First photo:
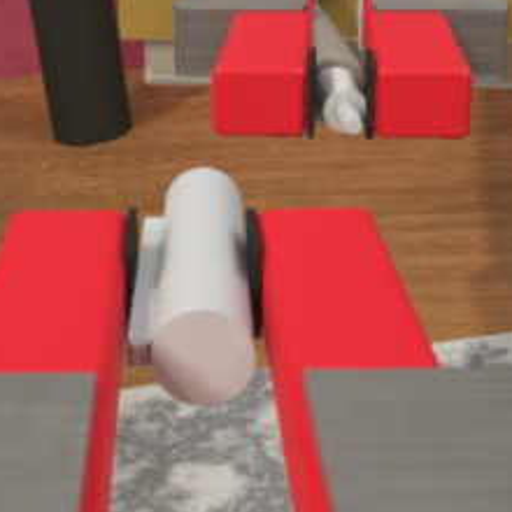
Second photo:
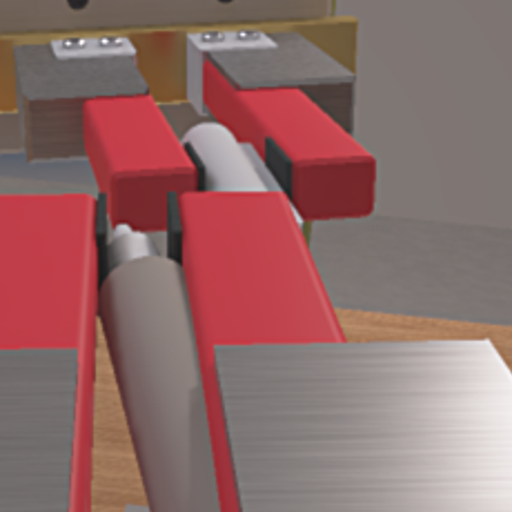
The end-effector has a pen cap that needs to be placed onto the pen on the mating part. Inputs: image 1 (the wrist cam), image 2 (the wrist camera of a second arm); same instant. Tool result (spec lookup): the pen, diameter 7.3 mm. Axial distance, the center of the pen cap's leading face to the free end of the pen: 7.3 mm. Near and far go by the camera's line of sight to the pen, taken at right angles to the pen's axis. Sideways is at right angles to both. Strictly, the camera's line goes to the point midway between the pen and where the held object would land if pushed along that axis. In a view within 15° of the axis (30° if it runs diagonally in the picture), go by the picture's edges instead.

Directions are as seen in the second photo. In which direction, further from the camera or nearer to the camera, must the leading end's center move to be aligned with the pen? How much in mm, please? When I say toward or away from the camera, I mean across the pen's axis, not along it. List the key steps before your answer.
The second photo: leading end at (269, 262), pen at (122, 232)
The first photo: leading end at (203, 203), pen at (354, 126)
Let g be the gap along the axis, d the offset away from the second photo's camera, and s the offset to the right in the second photo
s ≈ 15.6 mm
In the second photo it looks -10.9 mm out along the axis: 0.37 g - 0.92 d + 0.13 s = -10.9
In the first photo it looks -0.4 mm out along the axis: 0.29 g + 0.56 d - 0.77 s = -0.4
Solving: g = 7.3 mm, d = 17.0 mm
Answer: nearer, 17.0 mm
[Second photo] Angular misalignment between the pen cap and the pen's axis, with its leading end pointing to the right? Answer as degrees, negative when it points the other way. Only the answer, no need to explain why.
-2
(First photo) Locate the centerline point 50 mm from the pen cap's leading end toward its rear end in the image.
(202, 354)
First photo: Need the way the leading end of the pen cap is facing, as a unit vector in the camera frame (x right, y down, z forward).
[0.00, -0.32, 0.95]
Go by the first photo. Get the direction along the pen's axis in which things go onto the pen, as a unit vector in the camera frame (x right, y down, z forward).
[-0.03, -0.34, 0.94]
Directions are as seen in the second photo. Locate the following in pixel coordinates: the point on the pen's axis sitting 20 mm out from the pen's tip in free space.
(104, 184)
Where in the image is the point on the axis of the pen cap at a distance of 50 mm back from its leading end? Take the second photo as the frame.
(208, 152)
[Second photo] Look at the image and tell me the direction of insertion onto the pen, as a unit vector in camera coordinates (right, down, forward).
[0.15, 0.36, -0.92]
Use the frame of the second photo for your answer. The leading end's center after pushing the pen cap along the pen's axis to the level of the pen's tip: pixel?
(282, 282)
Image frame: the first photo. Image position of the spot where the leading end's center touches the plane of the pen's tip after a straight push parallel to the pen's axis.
(202, 187)
